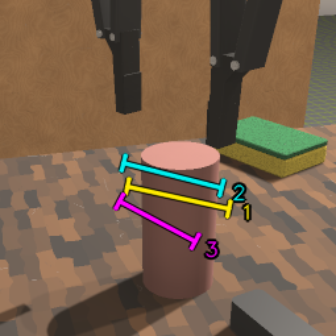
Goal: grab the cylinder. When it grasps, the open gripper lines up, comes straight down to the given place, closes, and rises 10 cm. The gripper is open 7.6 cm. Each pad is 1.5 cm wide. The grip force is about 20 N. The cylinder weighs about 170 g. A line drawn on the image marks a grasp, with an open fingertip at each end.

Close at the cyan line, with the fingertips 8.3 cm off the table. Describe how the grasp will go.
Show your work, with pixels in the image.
Open fingertips: [123, 163] and [221, 188]
Way in: clear.
The fingers overlap it by 1.2 cm from their tips.
Width at the pads: 5.0 cm
Once gripped, the pads press on it head-on.
Weight: about 170 g
Center of mass: [178, 220], 0.7 cm horizontally from the middle of where it's gripped
The pads can hold that.
Answer: It's held firmly, and lifts cleanly.
